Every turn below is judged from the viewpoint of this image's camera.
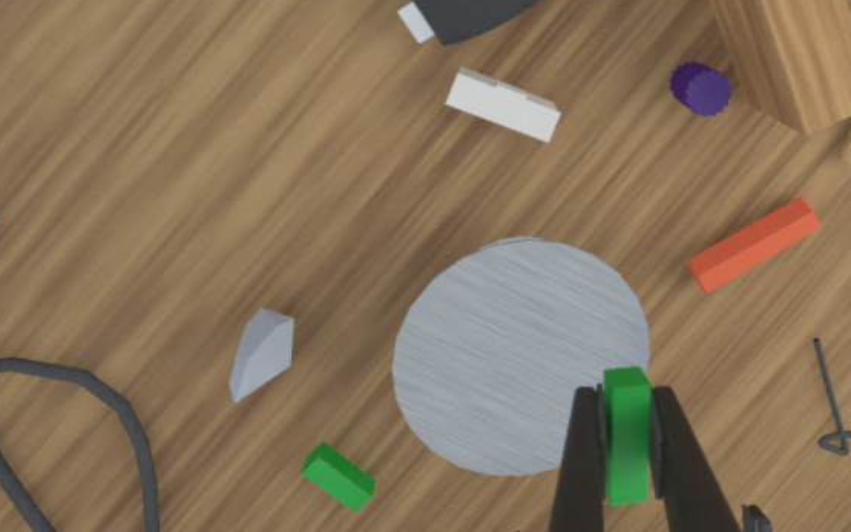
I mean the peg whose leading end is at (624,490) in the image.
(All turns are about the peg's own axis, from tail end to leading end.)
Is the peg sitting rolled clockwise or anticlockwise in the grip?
Anticlockwise
